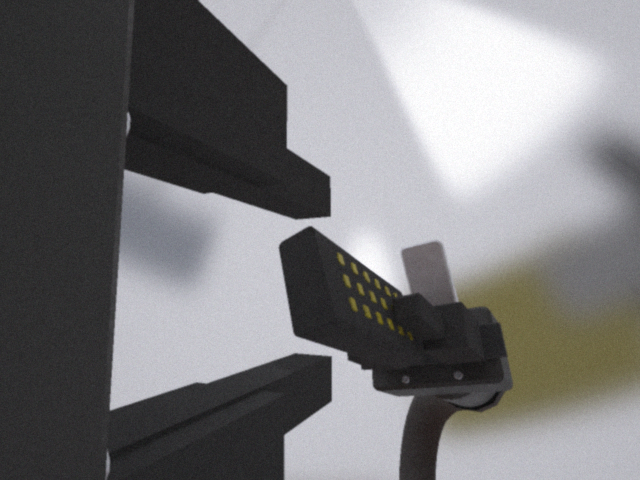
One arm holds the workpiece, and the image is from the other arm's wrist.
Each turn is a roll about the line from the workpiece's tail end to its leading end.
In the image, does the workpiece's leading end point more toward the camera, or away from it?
toward
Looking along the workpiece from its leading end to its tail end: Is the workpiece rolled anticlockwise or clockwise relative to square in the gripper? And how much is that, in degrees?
anticlockwise, 13 deg
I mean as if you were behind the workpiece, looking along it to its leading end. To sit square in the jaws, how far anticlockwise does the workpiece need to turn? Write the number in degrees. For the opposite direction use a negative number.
13
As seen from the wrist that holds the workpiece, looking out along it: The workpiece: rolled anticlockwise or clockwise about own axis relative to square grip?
clockwise
